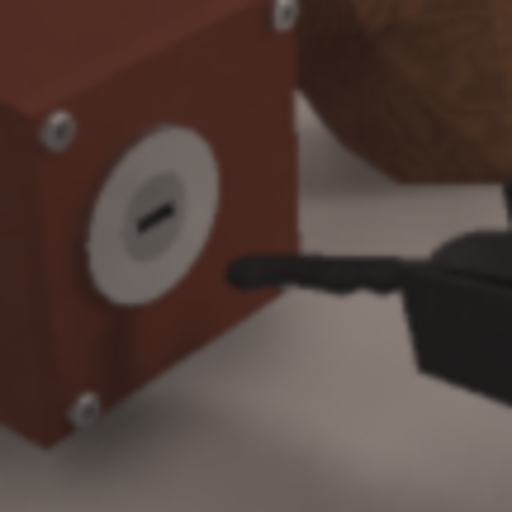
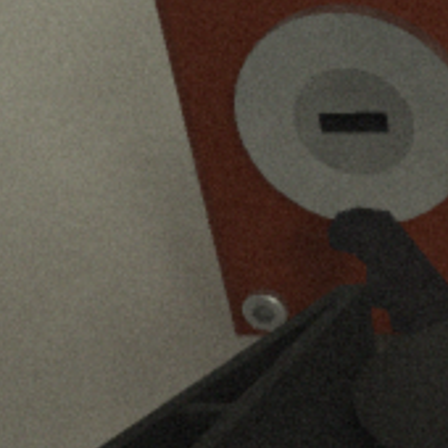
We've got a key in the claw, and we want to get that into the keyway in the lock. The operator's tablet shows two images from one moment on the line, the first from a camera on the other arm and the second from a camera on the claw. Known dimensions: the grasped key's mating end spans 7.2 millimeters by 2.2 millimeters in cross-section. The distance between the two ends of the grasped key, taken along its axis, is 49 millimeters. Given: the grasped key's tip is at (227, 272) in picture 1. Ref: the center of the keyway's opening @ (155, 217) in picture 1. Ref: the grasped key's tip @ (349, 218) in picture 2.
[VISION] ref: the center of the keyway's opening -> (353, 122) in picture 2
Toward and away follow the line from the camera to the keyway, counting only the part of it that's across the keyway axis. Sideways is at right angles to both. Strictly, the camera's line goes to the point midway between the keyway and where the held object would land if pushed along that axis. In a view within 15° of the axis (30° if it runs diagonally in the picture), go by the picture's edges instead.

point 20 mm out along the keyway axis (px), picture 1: (263, 266)
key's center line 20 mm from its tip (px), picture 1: (371, 277)
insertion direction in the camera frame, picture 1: [-0.75, -0.27, 0.61]
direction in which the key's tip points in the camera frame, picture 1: [-0.98, -0.01, 0.18]
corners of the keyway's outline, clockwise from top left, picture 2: (317, 112), (386, 112), (389, 132), (321, 133)
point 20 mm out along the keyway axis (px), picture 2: (303, 216)
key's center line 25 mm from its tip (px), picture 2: (430, 327)
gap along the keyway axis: 11.8 mm
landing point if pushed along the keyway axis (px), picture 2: (376, 164)
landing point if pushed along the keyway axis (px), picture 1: (165, 244)
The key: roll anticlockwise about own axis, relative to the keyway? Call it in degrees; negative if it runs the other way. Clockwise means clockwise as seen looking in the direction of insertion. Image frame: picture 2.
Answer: 1
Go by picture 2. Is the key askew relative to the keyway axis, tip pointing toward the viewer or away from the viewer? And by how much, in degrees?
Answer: away, 20°
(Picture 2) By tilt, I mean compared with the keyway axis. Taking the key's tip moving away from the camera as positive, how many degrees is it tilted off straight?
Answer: 20°
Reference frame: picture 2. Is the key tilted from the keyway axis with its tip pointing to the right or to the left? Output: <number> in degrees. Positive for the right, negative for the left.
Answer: -26
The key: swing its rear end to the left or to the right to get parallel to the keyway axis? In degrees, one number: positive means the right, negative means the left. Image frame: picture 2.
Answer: -26
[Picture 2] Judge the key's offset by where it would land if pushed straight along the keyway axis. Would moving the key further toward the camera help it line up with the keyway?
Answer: Yes
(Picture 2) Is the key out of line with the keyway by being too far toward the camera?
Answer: No
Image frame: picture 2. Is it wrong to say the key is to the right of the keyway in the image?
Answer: No
